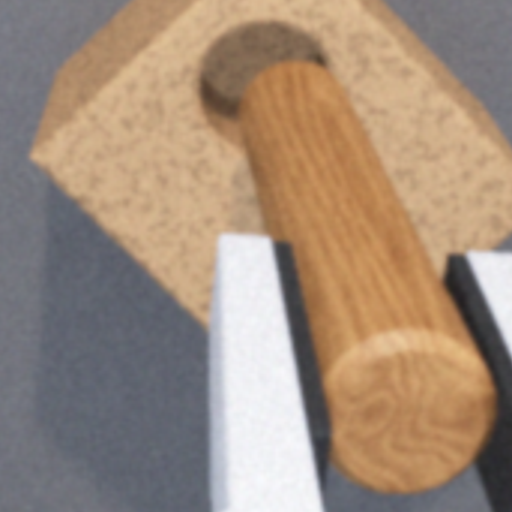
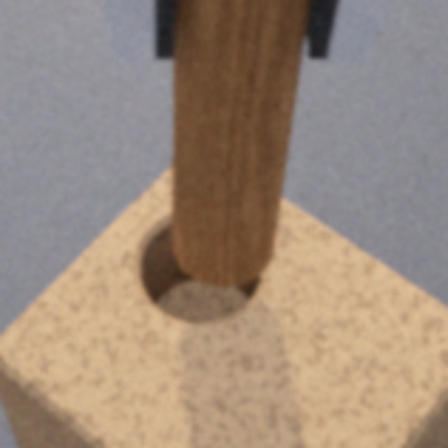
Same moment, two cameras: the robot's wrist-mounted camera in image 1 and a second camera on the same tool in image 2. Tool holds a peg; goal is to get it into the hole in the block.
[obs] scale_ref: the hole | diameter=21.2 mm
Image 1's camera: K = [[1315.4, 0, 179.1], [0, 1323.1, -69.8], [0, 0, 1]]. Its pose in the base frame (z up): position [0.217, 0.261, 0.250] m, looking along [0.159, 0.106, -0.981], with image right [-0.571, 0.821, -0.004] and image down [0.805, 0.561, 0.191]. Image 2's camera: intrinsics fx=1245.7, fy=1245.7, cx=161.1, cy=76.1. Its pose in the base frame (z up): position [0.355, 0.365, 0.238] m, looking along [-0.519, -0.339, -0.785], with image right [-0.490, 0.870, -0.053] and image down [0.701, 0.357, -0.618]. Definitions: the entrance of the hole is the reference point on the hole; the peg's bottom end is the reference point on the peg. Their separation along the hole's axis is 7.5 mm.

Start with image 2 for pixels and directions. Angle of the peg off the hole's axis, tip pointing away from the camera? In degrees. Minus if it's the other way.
+1.2

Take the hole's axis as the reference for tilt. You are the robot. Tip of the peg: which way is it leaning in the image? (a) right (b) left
b

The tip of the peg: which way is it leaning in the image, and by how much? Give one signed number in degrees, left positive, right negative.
3.0°
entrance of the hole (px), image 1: (265, 91)
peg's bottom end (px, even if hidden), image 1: (293, 112)
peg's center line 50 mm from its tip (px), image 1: (349, 262)
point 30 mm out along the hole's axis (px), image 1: (278, 159)
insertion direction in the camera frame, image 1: [0.00, -0.19, 0.98]
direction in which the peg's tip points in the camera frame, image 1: [-0.05, -0.22, 0.98]
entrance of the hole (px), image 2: (200, 265)
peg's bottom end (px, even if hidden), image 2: (222, 244)
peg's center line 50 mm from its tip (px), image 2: (237, 62)
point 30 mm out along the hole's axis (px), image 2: (195, 167)
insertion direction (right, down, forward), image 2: [0.05, 0.62, 0.78]
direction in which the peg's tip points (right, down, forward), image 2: [0.00, 0.60, 0.80]
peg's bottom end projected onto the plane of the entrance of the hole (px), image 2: (223, 267)
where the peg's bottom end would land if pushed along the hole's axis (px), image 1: (289, 96)

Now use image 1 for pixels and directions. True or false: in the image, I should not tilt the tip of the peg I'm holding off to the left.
True

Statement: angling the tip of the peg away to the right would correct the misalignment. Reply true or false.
true
